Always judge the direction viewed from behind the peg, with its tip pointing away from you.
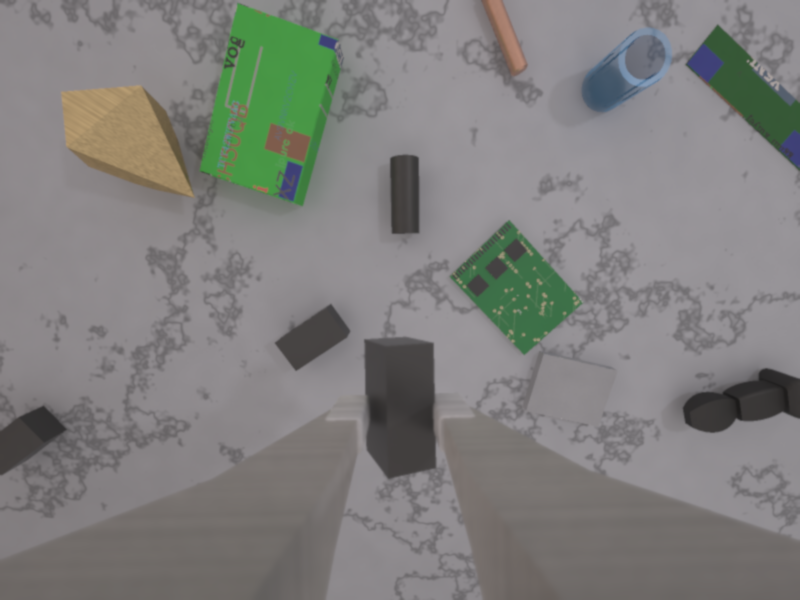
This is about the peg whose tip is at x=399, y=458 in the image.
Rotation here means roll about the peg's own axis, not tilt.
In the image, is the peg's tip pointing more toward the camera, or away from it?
Away
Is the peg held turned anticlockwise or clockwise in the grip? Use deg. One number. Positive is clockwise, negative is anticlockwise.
-22
